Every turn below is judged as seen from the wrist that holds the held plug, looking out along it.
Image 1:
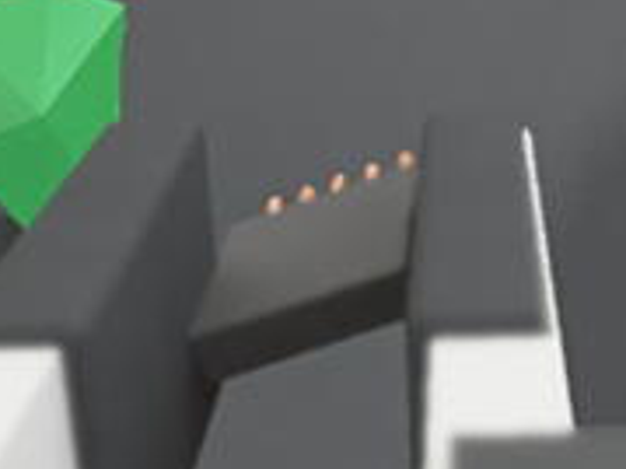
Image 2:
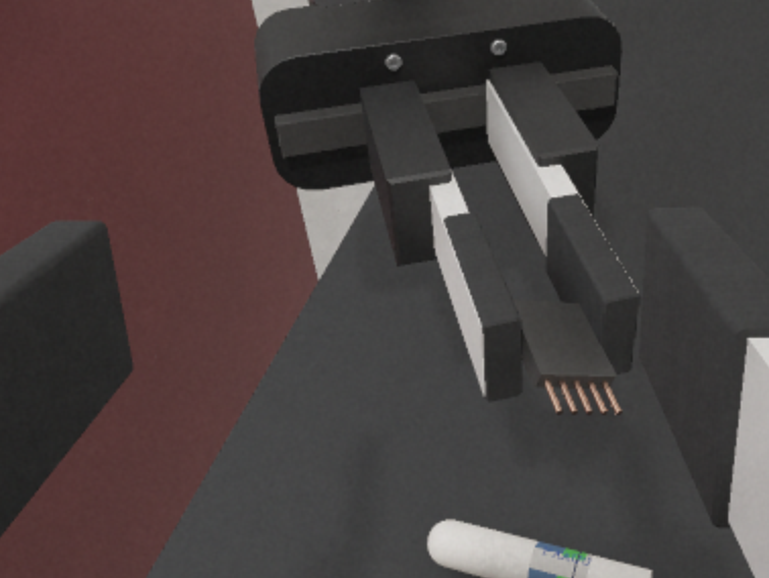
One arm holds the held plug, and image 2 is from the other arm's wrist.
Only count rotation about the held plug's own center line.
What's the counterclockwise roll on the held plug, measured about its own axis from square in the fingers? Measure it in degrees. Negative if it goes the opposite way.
19
